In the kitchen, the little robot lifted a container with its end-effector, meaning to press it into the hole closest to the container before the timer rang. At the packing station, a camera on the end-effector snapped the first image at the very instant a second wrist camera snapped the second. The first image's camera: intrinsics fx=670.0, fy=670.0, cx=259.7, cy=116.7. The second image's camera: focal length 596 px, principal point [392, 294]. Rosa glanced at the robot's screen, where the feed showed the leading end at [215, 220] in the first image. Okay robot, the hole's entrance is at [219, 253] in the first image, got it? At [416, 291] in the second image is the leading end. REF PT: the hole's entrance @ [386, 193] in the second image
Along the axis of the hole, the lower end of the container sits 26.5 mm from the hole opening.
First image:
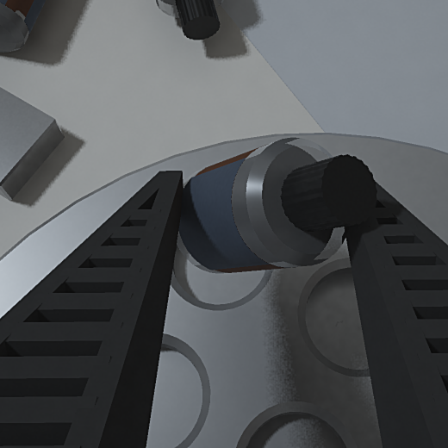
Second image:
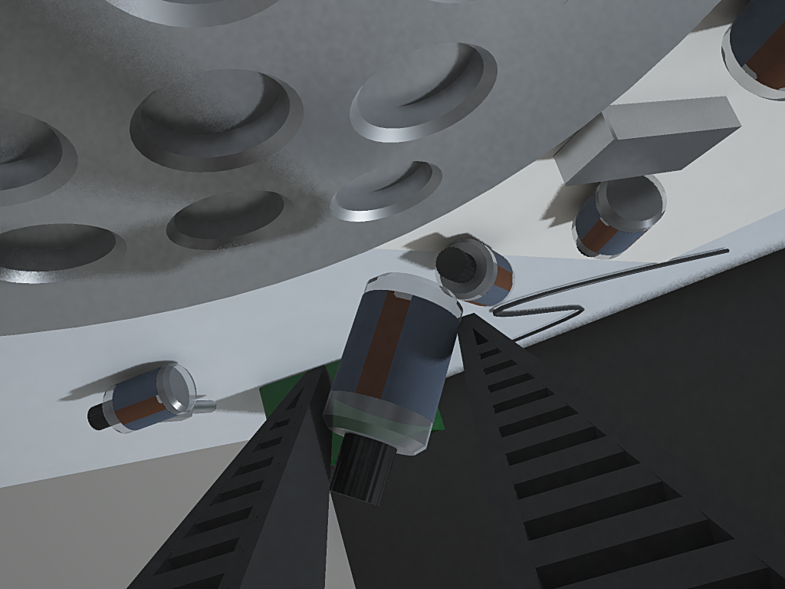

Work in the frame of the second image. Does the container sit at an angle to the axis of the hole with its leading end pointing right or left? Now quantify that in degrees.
Right, 33°

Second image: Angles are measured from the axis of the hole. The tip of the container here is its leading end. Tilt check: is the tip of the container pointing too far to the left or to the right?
right

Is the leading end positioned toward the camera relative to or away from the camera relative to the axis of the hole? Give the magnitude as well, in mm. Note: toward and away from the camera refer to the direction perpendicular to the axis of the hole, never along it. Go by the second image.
Toward, 1 mm

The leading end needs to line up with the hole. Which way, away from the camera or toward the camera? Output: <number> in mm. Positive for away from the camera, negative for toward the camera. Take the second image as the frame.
+1

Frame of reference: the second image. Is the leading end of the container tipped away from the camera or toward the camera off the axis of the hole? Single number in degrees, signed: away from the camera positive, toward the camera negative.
+10

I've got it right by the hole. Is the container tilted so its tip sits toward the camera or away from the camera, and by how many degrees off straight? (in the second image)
Tip away from the camera, 10°
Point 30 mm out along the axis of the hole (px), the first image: [212, 210]
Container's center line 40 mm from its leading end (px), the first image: [321, 195]
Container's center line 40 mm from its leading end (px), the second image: [365, 460]
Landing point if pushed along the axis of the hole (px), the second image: [383, 192]
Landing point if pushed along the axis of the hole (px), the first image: [221, 257]
